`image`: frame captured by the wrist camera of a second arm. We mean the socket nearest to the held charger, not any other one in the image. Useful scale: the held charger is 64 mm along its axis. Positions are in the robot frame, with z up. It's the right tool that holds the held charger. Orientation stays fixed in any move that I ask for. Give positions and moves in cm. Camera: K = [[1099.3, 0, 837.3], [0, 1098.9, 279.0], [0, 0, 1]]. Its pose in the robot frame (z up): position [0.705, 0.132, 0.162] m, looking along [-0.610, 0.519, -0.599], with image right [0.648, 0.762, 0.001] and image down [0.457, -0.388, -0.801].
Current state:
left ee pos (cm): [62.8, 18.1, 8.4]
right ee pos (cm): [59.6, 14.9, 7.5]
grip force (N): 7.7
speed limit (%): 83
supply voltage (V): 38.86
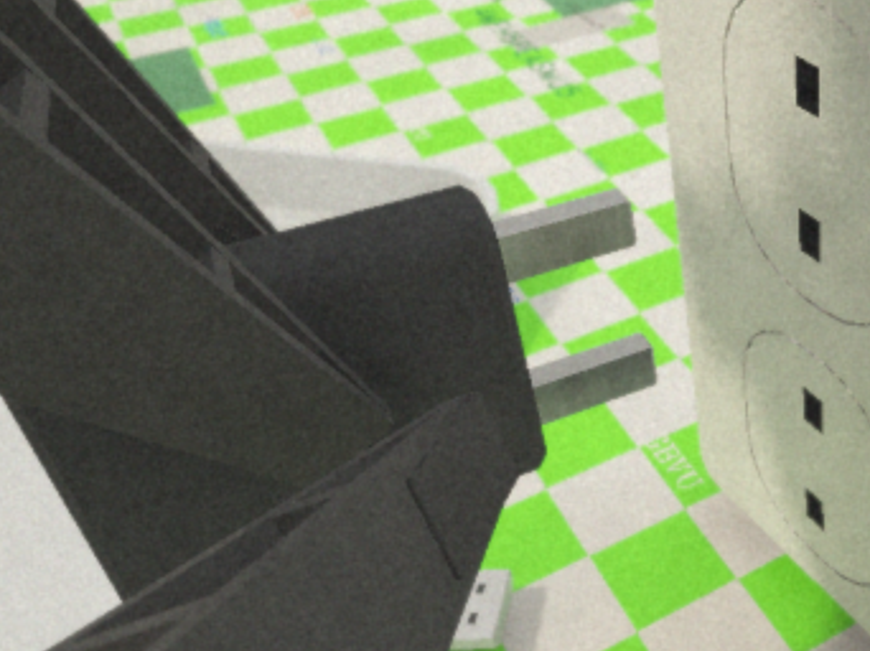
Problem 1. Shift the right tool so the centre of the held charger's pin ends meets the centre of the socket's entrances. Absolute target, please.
[60.3, 17.1, 8.8]

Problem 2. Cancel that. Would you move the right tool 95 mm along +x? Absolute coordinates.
[69.1, 14.9, 7.5]
